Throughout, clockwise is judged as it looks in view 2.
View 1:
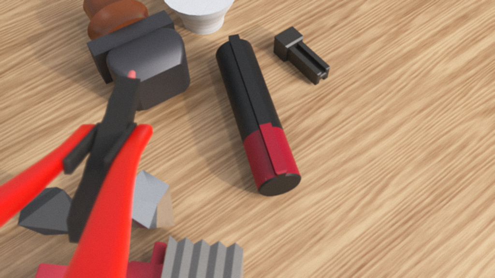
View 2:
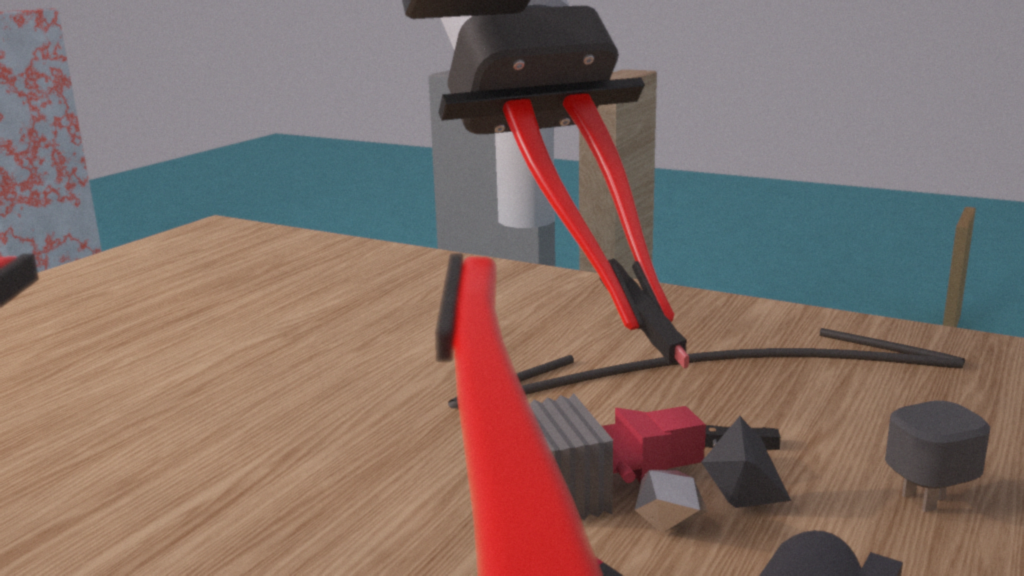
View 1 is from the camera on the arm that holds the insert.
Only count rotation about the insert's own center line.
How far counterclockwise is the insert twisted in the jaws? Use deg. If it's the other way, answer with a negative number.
10
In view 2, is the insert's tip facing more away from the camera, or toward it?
toward
